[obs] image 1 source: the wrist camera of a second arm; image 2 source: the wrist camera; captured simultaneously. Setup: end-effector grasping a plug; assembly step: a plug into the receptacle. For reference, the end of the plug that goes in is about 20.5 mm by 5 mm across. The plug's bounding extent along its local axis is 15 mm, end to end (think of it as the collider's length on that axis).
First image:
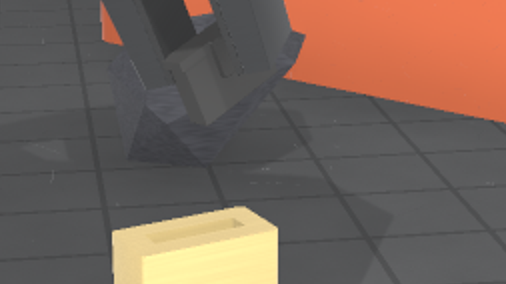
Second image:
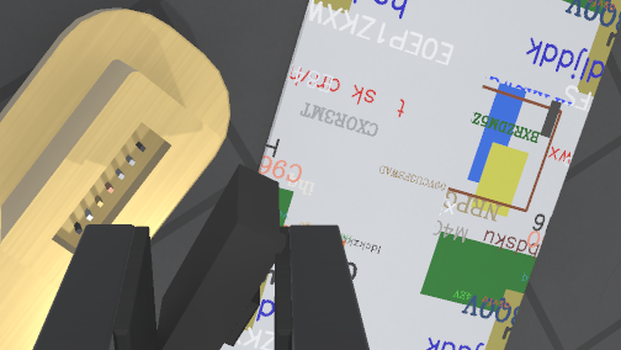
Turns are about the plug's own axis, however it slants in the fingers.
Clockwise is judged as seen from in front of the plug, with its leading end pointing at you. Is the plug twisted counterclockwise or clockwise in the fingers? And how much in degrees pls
counterclockwise, 28°
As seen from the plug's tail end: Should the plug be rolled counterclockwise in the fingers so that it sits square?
yes
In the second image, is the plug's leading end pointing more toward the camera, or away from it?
away
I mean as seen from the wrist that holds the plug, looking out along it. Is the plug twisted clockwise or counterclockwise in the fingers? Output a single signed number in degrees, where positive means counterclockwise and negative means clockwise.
-28
